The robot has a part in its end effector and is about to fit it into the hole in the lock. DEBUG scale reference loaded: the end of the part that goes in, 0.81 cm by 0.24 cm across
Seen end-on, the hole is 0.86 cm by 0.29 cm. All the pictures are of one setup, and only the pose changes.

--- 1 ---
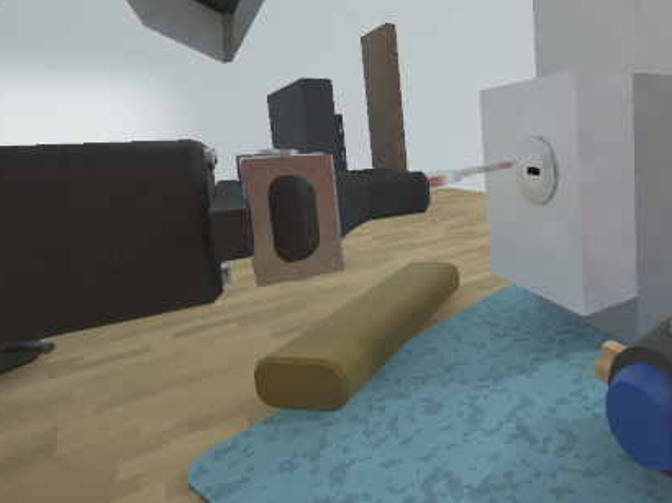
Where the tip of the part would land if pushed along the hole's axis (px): (531, 161)

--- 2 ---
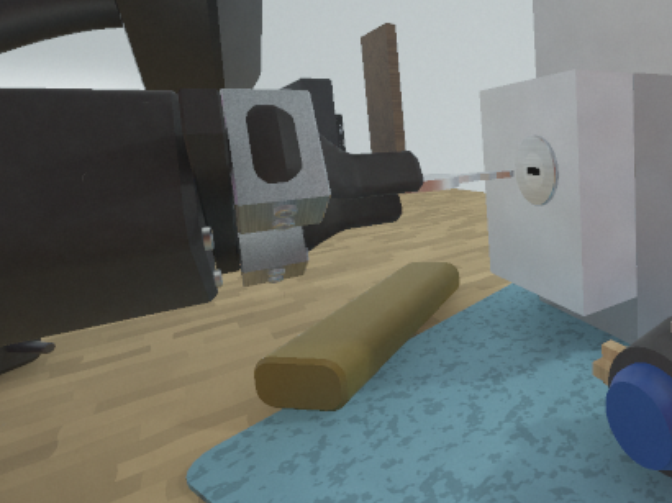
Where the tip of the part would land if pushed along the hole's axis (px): (533, 171)
